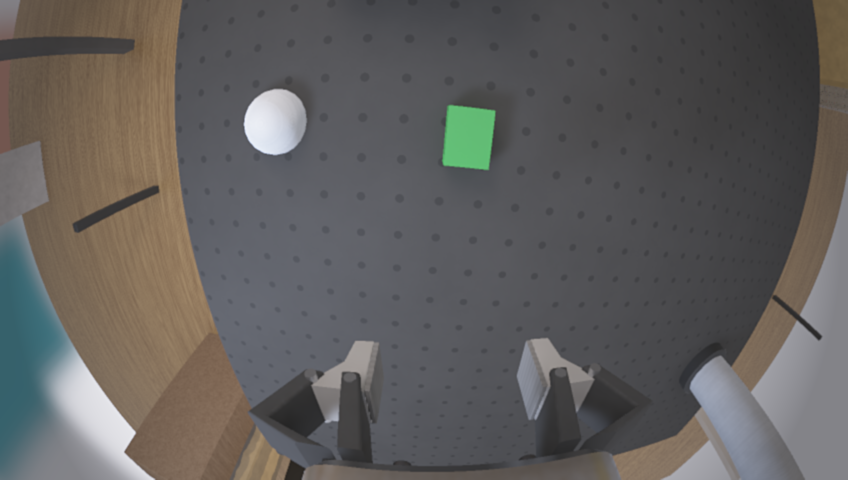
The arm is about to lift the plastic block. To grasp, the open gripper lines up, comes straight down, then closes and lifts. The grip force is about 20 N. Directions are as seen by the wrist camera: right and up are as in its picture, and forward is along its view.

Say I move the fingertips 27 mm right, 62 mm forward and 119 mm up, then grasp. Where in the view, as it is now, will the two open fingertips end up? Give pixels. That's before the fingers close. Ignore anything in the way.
[437, 135] and [529, 138]

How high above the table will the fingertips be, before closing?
10 mm

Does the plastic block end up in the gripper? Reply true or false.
true

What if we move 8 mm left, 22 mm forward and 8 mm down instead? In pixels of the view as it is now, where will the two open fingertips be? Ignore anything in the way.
[371, 359] and [491, 359]

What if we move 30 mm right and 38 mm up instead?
[452, 275] and [586, 272]

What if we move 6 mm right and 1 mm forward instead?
[395, 360] and [533, 357]

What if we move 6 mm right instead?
[396, 360] and [534, 356]

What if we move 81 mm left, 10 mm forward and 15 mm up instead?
[233, 312] and [340, 322]

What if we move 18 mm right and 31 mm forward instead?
[423, 339] and [535, 335]

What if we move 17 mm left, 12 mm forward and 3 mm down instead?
[350, 355] and [478, 357]

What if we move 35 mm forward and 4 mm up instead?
[390, 330] and [502, 329]
